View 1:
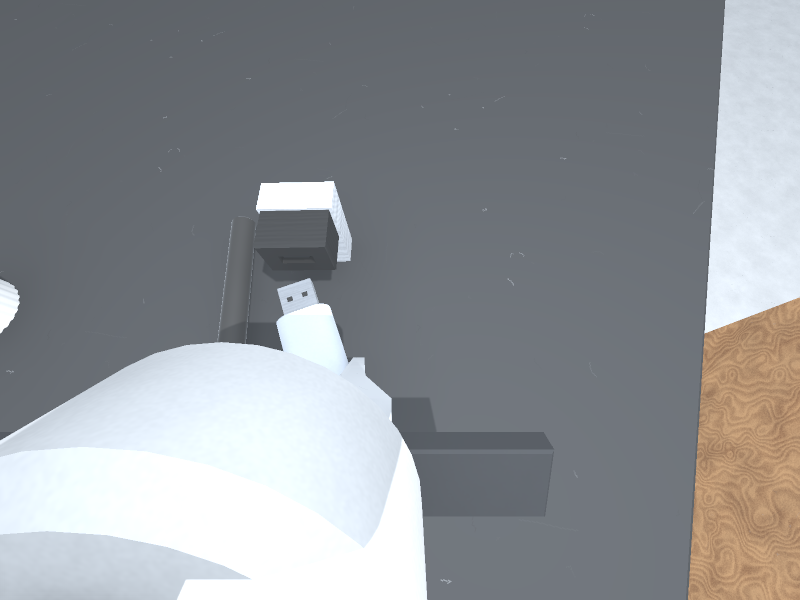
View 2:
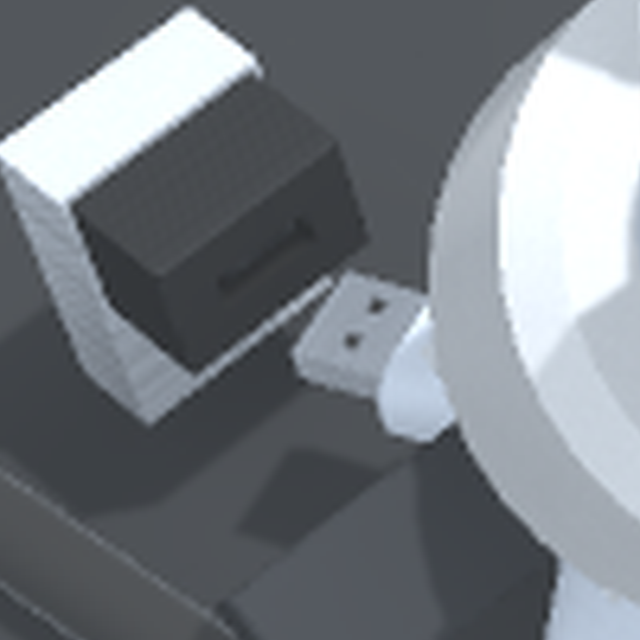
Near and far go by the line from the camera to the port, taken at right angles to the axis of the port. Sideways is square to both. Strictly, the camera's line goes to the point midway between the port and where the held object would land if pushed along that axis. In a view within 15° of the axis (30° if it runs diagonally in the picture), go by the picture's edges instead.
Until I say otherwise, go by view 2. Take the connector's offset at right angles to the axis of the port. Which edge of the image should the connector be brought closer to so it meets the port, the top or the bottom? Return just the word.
top
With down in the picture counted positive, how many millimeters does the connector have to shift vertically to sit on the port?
-2 mm
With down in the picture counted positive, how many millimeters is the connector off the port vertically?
2 mm
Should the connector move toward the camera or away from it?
toward
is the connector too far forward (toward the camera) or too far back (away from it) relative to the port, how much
too far back, 3 mm
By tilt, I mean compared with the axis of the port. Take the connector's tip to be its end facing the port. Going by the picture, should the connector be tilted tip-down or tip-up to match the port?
tip-up
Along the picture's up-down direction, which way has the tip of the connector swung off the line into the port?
Downward
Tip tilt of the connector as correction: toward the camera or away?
As correction, the tip should be tilted 8° away from the camera.
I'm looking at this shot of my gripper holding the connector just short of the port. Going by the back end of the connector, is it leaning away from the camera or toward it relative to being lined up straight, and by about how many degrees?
Away from the camera, 8°
